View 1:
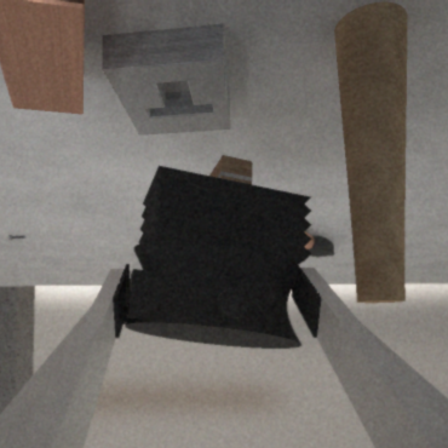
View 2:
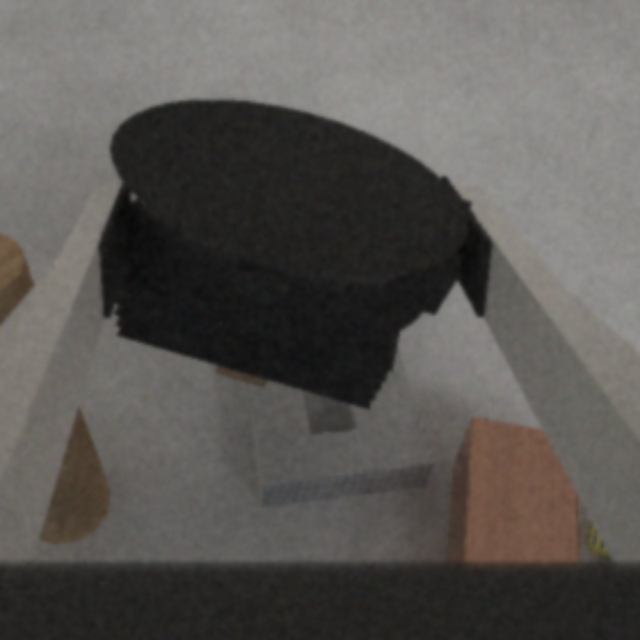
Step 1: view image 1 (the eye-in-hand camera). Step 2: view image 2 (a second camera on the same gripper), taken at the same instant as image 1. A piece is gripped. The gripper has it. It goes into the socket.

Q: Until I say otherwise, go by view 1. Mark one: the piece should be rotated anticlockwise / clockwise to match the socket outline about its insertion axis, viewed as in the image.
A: anticlockwise
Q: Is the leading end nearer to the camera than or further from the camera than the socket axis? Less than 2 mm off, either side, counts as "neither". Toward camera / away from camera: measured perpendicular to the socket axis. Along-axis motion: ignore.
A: Nearer
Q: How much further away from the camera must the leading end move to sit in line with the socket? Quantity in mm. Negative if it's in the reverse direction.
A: 4
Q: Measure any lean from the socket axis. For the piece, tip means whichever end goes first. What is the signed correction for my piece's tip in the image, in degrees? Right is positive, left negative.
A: -4°
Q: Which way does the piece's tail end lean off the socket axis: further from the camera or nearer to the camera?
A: Nearer
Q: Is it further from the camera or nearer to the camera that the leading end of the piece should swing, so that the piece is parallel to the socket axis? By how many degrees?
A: 11° nearer
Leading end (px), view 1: (224, 175)
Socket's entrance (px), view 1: (177, 100)
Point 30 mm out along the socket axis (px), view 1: (177, 180)
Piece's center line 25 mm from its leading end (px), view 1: (221, 241)
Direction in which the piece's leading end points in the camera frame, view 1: [0.08, -0.96, 0.27]
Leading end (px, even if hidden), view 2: (255, 330)
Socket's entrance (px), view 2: (323, 385)
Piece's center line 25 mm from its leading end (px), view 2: (266, 277)
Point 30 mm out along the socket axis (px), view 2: (332, 311)
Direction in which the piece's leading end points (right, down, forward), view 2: [-0.06, 0.51, 0.86]
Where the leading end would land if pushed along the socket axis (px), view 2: (254, 402)
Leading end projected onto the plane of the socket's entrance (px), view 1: (224, 93)
